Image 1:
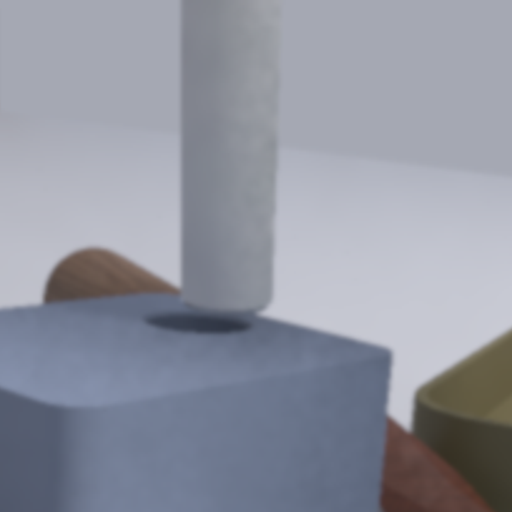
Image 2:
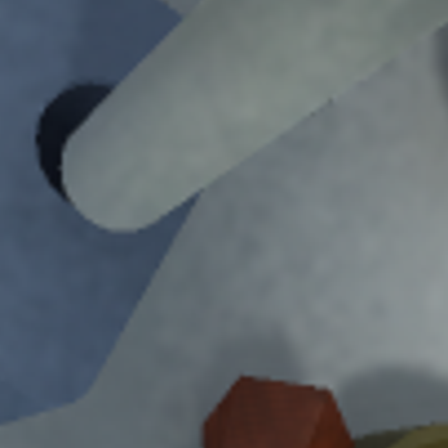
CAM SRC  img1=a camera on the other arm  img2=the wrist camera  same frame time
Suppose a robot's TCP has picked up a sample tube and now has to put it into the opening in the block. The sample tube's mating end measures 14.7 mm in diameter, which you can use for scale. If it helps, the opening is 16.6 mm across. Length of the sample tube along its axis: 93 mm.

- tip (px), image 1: [226, 304]
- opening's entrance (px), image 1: [197, 322]
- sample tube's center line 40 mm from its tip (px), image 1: [230, 33]
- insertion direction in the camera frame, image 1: [-0.08, 0.92, 0.38]
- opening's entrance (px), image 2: [101, 145]
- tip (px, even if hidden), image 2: [116, 174]
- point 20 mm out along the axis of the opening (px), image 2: [168, 98]
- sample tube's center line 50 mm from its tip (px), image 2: [295, 25]
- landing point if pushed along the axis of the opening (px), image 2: [106, 181]
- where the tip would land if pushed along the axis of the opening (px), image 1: [225, 324]
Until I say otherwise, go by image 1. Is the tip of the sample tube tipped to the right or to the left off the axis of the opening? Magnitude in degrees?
right, 2°
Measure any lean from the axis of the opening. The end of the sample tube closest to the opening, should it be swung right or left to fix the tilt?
It should be swung left.
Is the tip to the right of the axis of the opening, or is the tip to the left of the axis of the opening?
right
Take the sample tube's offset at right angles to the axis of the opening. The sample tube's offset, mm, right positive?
4.5 mm
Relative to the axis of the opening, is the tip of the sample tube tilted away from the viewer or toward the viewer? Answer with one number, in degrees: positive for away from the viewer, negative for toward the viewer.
4
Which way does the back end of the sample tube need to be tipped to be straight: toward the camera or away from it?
The back end needs to be tipped away from the camera.
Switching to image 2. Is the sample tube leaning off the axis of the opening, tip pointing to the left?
no
